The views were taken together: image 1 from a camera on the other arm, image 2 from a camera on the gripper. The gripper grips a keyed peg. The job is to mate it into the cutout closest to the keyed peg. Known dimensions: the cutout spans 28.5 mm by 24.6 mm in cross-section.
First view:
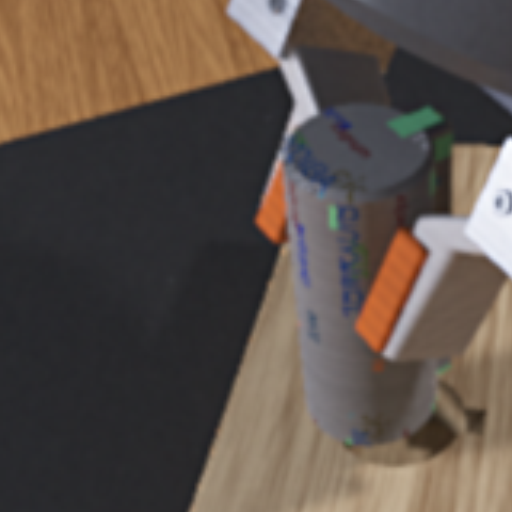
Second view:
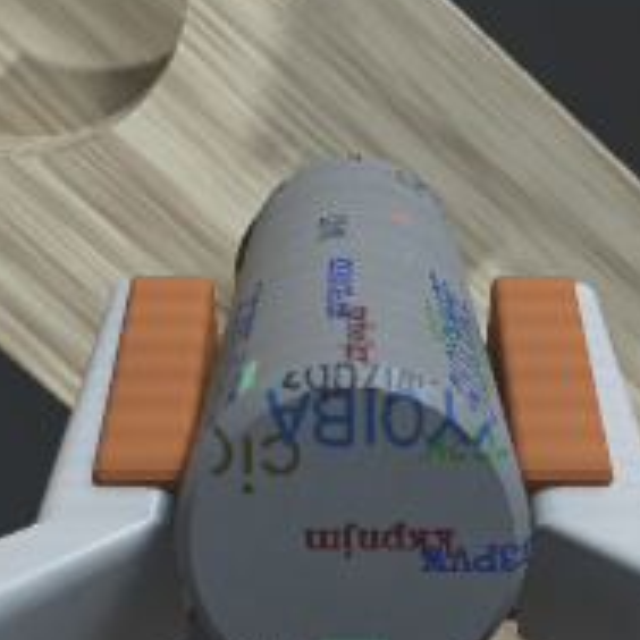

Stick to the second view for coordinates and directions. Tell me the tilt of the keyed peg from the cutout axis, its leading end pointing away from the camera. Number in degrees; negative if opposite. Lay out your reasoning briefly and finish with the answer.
Leading end at (352, 254)
50 mm back along its center line: (352, 465)
If it were straight, that would be at (409, 444)
The difference has a component of 4.8 px further from the camera
At about 12.65 px/mm, that's 4.8 / 12.65 = 0.4 mm
Its back end leans asin(0.4 / 50) = 0° that way
=> 0
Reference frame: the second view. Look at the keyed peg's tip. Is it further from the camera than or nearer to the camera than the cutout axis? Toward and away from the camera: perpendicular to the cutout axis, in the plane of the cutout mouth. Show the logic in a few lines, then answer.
The second view: leading end at (352, 254), cutout at (333, 275)
The first view: leading end at (371, 398), cutout at (400, 417)
Let g be the gap along the axis, d the offset away from the second view's camera, and s the offset to the right in the second view
s ≈ 2.8 mm
In the second view it looks -1.8 mm out along the axis: 0.31 g + 0.95 d - 0.03 s = -1.8
In the first view it looks 4.3 mm out along the axis: 0.69 g + 0.49 d + 0.53 s = 4.3
Solving: g = 7.0 mm, d = -4.1 mm
=> Nearer
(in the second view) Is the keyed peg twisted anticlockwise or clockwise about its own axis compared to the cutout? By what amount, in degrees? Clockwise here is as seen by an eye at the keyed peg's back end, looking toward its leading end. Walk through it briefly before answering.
Across its leading end, its midline runs from (260, 254) to (444, 254)
Matched to the cutout, that would run from (285, 192) to (419, 315)
So it's rolled about 43° anticlockwise
=> 43° anticlockwise
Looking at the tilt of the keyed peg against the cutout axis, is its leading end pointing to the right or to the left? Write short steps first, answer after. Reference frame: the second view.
Leading end at (352, 254)
50 mm back along its center line: (352, 465)
If it were straight, that would be at (409, 444)
The difference has a component of 60.1 px to the left
At about 13.12 px/mm, that's 60.1 / 13.12 = 4.6 mm
Its back end leans asin(4.6 / 50) = 5° that way, so its leading end points to the right
=> Right
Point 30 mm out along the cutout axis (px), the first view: (385, 302)
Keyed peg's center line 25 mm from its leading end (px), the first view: (366, 305)
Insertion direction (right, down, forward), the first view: [0.04, 0.76, 0.65]
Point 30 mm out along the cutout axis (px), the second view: (355, 368)
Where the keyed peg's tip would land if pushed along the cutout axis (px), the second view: (347, 237)
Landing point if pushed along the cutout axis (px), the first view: (375, 424)
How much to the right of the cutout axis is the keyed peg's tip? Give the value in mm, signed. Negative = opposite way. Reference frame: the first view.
-4.9
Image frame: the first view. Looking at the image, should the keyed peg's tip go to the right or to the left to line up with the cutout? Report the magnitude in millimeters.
4.9 mm right
